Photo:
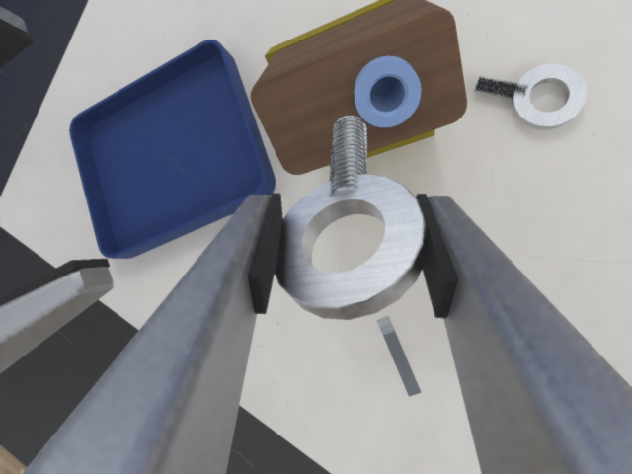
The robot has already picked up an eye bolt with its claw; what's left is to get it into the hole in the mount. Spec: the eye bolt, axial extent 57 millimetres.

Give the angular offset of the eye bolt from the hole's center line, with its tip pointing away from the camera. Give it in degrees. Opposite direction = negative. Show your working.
Tip at (349, 128)
50 mm back along its center line: (344, 281)
If it were straight, that would be at (357, 227)
The difference has a component of 58.8 px away from the camera
At about 3.95 px/mm, that's 58.8 / 3.95 = 14.9 mm
Its back end leans asin(14.9 / 50) = 17° that way, so its tip points toward the camera
Answer: -17

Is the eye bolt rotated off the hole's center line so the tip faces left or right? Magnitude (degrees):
right, 7 degrees

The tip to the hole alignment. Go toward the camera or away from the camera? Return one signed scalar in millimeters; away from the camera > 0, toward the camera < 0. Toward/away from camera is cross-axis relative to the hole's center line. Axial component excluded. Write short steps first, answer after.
Tip at (349, 128), hole at (387, 95)
Gap along the axis ≈ 12.6 mm
Pushed straight in, it lands at (348, 114)
Its miss has a component of 7.2 px away from the camera
Scale that way ≈ 3.19 px/mm
Offset = 7.2 / 3.19 = 2.3 mm
Answer: -2.3
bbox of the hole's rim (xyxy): [370, 77, 405, 112]
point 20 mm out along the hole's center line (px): (396, 117)
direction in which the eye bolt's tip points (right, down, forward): [0.07, -0.82, 0.57]
